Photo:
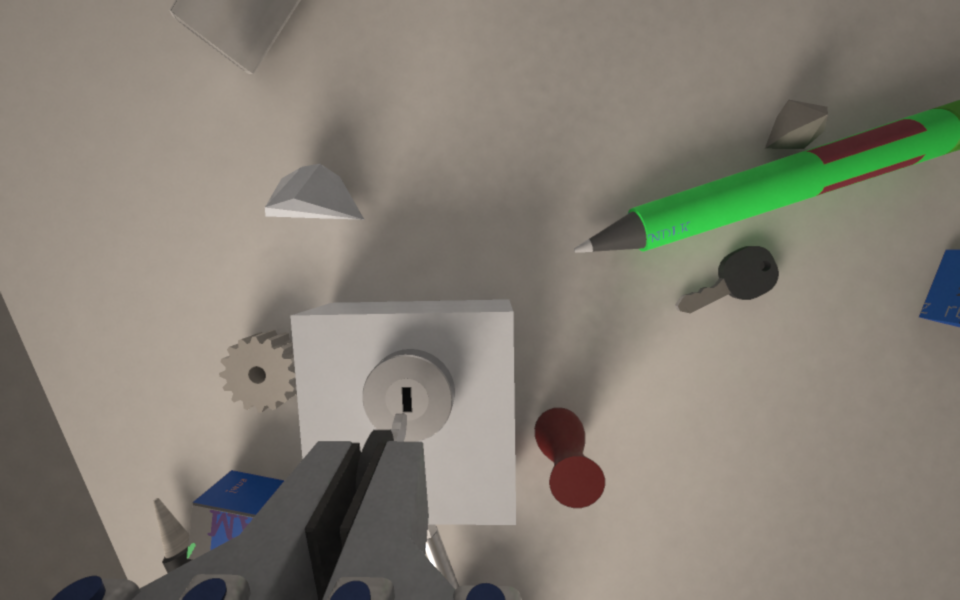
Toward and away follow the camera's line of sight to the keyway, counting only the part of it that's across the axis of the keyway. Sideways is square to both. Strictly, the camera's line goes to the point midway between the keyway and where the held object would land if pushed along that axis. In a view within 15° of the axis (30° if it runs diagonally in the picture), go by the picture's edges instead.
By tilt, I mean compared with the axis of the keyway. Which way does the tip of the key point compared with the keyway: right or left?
Left
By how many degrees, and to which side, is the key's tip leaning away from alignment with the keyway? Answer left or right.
3.0 degrees, left
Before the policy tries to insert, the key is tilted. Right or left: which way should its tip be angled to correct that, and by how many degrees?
Right, 3.0 degrees
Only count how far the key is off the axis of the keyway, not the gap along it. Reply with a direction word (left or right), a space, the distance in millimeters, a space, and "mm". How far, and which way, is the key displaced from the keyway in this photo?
right 1.7 mm
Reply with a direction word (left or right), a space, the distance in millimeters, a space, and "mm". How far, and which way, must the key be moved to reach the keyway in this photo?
left 1.7 mm
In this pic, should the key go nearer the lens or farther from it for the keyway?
Nearer
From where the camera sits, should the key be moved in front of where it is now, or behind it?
in front
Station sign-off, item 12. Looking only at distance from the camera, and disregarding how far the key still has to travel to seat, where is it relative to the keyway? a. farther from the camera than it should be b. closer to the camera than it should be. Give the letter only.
a
